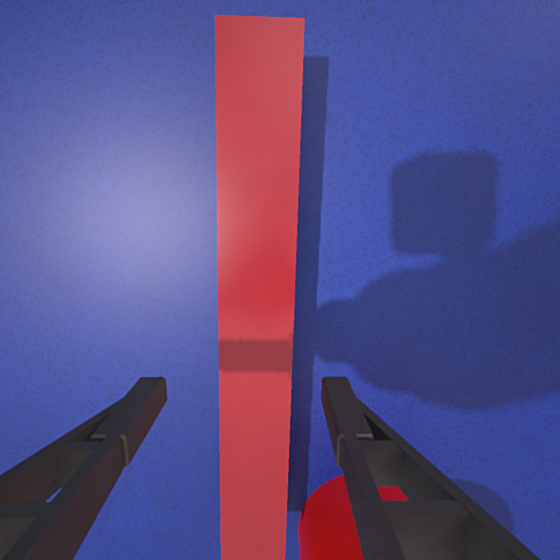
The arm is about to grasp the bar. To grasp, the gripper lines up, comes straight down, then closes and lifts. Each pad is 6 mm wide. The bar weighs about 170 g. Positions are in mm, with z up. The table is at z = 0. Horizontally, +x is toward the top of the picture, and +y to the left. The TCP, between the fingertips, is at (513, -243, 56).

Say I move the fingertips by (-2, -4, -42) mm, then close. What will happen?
It's held firmly, and lifts cleanly.

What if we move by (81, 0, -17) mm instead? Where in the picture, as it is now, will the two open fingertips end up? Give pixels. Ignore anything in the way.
(167, 124) and (320, 125)

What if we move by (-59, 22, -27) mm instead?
(144, 482) and (257, 481)
